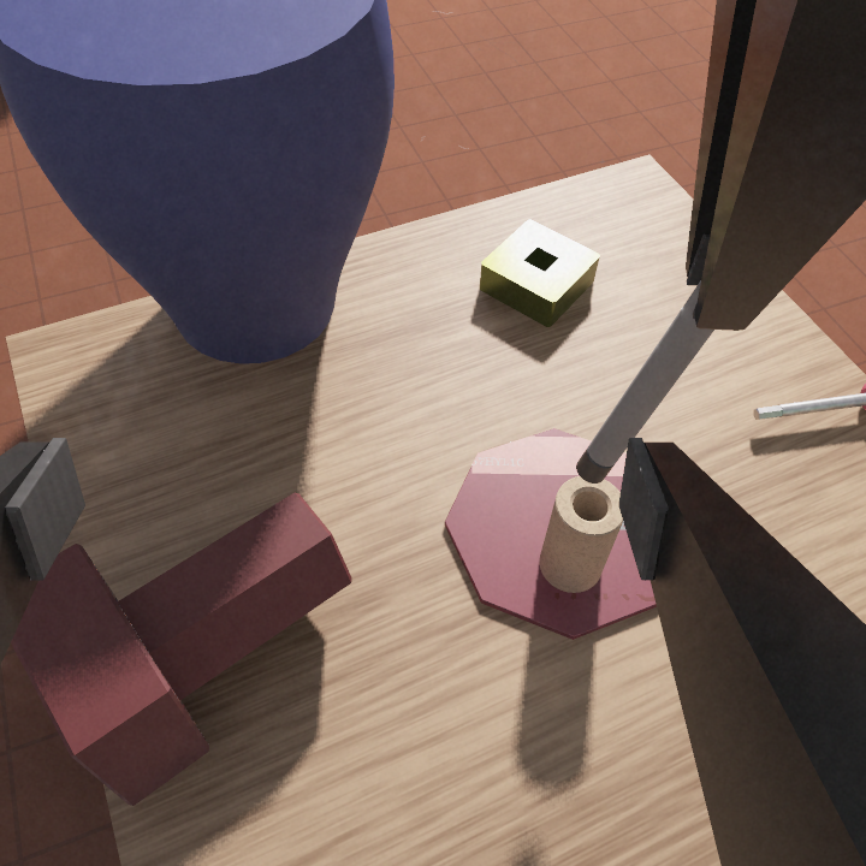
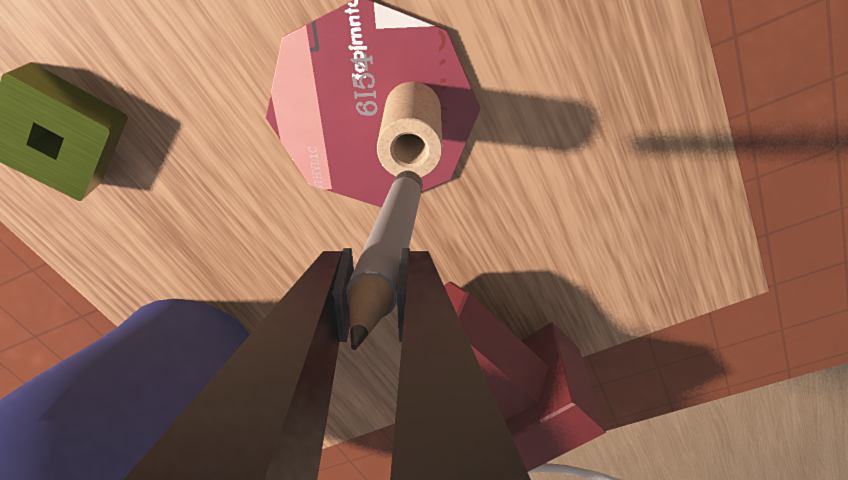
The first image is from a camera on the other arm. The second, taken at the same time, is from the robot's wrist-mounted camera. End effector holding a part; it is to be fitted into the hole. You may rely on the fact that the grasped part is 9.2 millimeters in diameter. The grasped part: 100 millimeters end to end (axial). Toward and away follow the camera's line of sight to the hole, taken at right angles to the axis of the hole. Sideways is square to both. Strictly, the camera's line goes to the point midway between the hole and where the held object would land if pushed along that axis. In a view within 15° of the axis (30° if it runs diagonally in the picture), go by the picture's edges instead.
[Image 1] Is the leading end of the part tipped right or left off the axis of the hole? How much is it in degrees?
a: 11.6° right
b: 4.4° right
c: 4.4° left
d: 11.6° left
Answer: d
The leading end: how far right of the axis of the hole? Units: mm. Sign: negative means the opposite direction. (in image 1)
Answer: -3.5
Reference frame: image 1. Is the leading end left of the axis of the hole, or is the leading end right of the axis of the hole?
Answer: Left
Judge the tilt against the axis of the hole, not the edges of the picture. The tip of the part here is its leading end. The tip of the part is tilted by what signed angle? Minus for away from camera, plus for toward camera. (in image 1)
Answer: +6.4°
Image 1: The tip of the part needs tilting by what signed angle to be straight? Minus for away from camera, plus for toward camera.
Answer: -6.4°
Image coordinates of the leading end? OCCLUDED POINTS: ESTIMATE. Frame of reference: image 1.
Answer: (589, 472)
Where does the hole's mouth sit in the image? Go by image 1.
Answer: (590, 504)
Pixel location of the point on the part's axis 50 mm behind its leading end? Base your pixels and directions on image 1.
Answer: (667, 362)
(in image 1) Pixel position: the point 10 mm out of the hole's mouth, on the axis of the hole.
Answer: (596, 487)
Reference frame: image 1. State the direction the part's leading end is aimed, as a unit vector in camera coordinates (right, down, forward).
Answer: [-0.25, 0.59, 0.77]
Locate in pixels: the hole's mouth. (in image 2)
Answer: (409, 150)
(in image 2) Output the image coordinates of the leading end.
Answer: (408, 184)
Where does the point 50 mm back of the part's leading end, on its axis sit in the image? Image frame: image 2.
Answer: (391, 235)
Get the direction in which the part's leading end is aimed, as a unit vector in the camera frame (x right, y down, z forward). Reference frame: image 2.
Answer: [0.04, -0.34, 0.94]
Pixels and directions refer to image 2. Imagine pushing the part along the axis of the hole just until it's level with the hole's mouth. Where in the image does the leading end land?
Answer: (410, 160)
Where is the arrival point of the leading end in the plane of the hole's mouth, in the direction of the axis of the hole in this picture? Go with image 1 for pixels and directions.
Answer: (579, 504)
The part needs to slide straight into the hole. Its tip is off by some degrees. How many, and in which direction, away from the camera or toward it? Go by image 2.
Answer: 12.8 degrees, away from the camera.
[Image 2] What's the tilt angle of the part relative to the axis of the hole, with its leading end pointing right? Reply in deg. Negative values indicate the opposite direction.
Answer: 3.5
